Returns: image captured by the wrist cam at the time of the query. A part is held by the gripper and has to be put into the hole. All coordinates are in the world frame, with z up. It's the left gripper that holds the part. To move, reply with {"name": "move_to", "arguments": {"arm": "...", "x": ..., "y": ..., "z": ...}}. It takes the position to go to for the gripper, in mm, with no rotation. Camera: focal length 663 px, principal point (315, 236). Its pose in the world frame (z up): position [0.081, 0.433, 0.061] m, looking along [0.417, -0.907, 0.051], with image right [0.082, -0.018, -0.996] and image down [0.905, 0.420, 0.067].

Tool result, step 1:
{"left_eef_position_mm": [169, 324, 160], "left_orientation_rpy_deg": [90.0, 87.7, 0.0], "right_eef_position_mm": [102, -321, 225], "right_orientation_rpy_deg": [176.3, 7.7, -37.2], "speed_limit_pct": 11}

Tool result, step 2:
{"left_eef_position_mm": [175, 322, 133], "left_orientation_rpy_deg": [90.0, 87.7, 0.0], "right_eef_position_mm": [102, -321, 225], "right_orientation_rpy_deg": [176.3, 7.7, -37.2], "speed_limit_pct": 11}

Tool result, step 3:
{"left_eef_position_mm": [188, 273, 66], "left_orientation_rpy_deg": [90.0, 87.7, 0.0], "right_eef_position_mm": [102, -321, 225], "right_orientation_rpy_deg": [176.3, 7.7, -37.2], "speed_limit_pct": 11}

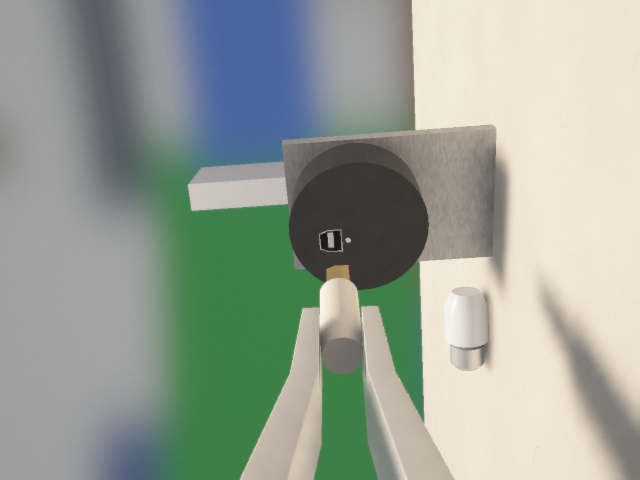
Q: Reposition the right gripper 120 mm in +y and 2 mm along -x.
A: {"name": "move_to", "arguments": {"arm": "right", "x": 100, "y": -201, "z": 225}}
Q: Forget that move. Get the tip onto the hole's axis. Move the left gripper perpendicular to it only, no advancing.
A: {"name": "move_to", "arguments": {"arm": "left", "x": 194, "y": 273, "z": 69}}
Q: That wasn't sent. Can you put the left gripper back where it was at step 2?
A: {"name": "move_to", "arguments": {"arm": "left", "x": 175, "y": 322, "z": 133}}
